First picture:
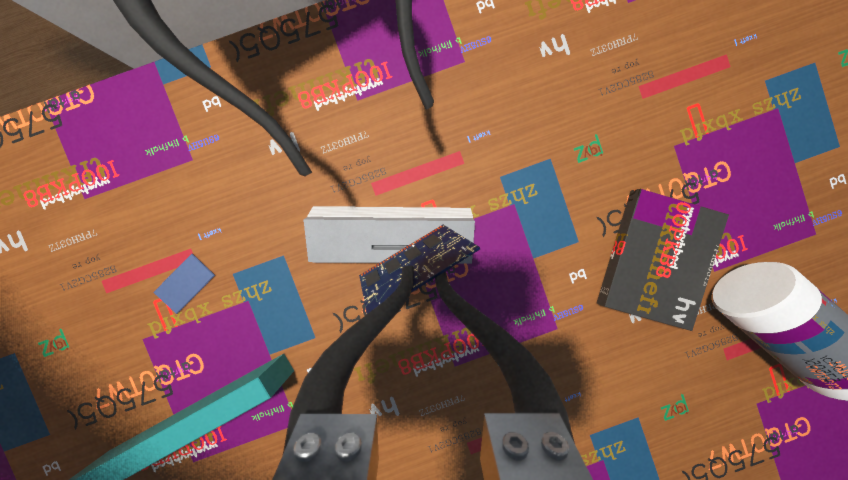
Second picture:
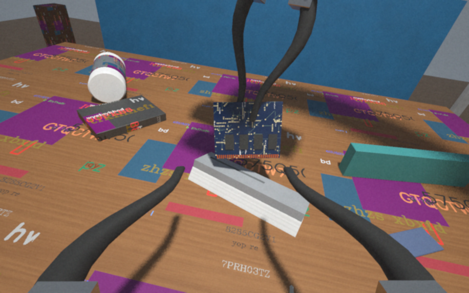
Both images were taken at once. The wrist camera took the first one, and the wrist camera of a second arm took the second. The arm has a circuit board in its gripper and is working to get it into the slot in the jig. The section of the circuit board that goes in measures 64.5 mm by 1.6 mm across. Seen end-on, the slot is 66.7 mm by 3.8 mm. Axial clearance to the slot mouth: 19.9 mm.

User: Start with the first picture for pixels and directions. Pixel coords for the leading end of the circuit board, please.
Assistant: [402, 250]
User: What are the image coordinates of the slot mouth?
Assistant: [417, 247]
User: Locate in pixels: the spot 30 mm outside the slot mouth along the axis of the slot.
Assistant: [417, 263]
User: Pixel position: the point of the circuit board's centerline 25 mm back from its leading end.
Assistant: [411, 262]
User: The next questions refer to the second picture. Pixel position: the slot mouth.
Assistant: [236, 169]
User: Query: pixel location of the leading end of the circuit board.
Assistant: [247, 158]
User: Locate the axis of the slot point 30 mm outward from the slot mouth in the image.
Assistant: [243, 144]
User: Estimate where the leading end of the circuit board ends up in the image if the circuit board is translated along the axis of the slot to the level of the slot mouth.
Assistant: [242, 175]
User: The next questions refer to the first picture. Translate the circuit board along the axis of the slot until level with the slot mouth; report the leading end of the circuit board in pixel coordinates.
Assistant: [403, 240]
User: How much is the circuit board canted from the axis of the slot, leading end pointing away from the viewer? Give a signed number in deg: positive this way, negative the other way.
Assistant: 5
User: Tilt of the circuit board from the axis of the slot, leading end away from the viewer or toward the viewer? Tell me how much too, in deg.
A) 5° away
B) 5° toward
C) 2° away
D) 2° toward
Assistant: A
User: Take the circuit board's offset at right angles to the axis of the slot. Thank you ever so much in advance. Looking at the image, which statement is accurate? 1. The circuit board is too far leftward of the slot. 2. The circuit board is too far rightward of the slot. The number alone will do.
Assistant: 1
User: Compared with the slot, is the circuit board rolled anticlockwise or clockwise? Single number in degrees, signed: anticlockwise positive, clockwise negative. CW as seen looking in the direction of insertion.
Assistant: 29
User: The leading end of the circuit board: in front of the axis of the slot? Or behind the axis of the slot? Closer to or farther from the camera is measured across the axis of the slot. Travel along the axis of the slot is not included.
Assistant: In front
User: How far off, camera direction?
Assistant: 4.6 mm too close to the camera.
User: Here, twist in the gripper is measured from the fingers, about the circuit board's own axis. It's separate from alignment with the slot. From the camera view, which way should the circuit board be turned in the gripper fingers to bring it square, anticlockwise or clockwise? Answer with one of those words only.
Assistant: clockwise
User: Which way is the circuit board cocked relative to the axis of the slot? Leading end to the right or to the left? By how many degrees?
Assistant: 14° left
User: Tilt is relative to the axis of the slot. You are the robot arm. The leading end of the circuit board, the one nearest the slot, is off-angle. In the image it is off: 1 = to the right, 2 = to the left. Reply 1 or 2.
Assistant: 2
